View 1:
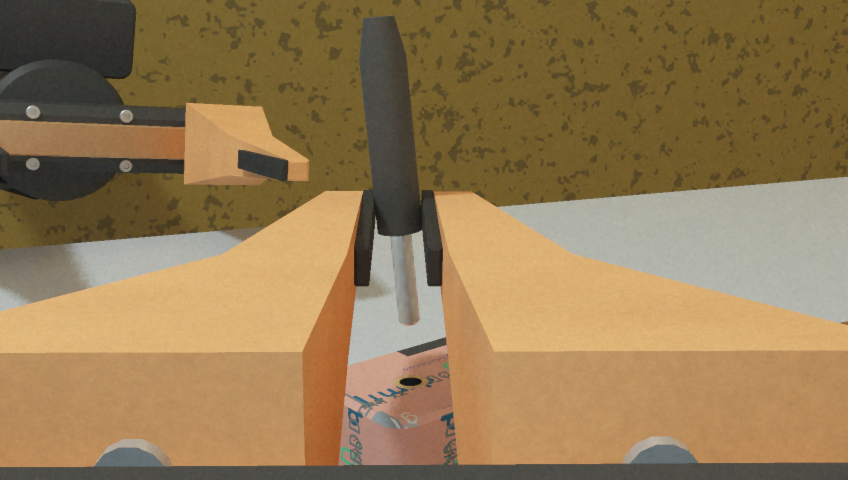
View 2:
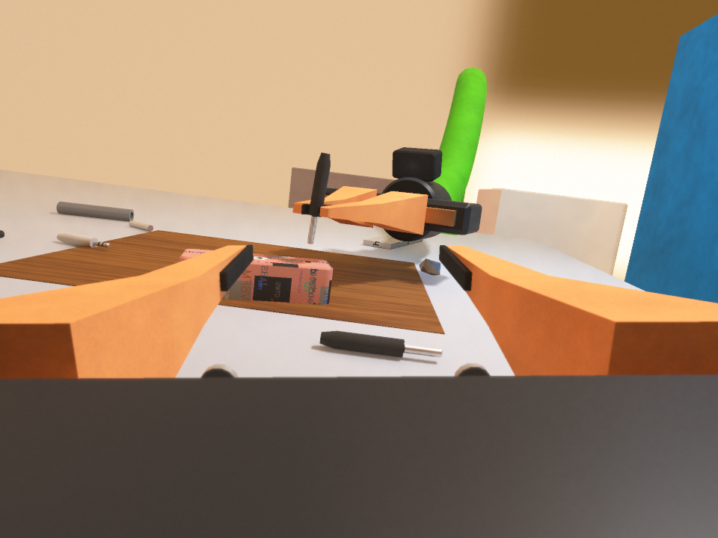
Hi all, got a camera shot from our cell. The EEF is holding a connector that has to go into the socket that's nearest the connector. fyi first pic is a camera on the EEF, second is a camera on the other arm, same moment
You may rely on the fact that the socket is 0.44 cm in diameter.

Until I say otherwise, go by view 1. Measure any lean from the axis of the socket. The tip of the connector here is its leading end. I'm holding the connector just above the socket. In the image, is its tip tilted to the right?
Yes
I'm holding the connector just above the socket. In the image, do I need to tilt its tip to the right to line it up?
No
